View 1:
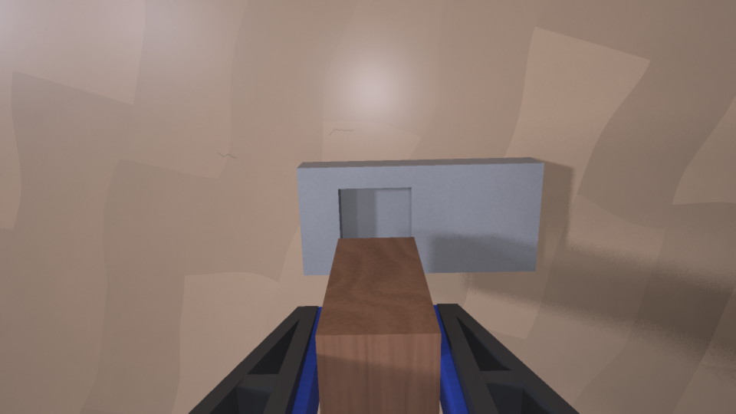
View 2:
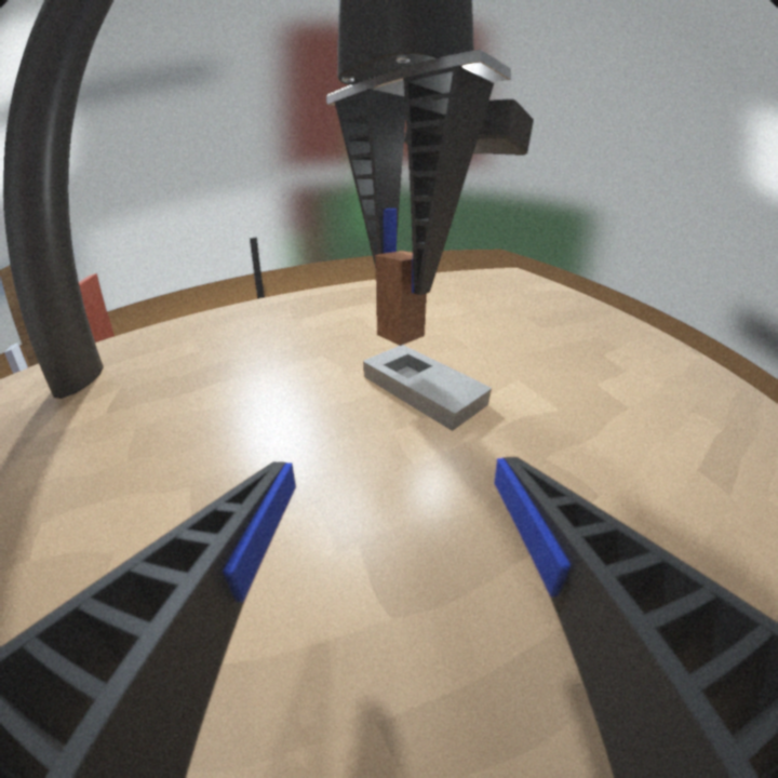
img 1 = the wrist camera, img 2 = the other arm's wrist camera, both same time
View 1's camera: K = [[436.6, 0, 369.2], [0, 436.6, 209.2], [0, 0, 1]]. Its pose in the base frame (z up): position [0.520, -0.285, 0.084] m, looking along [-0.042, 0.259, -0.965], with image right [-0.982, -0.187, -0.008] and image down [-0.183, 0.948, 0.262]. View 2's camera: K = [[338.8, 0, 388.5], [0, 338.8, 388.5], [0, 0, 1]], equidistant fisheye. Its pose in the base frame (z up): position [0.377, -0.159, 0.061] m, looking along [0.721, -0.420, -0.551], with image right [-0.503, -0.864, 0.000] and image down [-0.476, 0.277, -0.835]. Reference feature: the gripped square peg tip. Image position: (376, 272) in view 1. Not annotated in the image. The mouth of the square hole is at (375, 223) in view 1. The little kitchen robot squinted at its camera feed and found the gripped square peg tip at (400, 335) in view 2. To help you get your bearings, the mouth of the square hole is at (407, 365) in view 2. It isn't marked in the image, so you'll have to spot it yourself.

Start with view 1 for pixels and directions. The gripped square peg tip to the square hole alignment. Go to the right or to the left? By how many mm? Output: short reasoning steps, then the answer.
Tip at (376, 272), square hole at (375, 223)
Gap along the axis ≈ 19.9 mm
Pushed straight in, it lands at (376, 244)
Its miss has a component of 0.3 px to the right
Scale that way ≈ 3.59 px/mm
Offset = 0.3 / 3.59 = 0.1 mm
Final answer: Left, 0.1 mm
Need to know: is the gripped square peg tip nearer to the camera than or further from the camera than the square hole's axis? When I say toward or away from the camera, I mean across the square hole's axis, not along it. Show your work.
View 1: tip at (376, 272), square hole at (375, 223)
View 2: tip at (400, 335), square hole at (407, 365)
Let g be the gap along the axis, d the offset away from view 1's camera, and s the offset to the right in view 1
s ≈ 0.1 mm
In view 1 it looks 11.7 mm out along the axis: 0.29 g + 0.96 d = 11.7
In view 2 it looks 15.1 mm out along the axis: 0.87 g - 0.35 d - 0.34 s = 15.1
Solving: g = 19.9 mm, d = 6.2 mm
Final answer: Further
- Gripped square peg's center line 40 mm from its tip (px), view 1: (379, 381)
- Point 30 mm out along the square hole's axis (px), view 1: (376, 265)
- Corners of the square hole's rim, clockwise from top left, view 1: (338, 188), (411, 187), (411, 256), (341, 257)
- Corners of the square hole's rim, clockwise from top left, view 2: (382, 364), (407, 353), (433, 366), (408, 378)
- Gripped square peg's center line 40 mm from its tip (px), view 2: (401, 258)
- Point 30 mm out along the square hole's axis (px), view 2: (409, 314)
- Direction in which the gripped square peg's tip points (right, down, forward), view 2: [0.00, 0.83, 0.55]
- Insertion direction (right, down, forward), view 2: [0.00, 0.83, 0.55]
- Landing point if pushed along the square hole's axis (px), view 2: (400, 369)
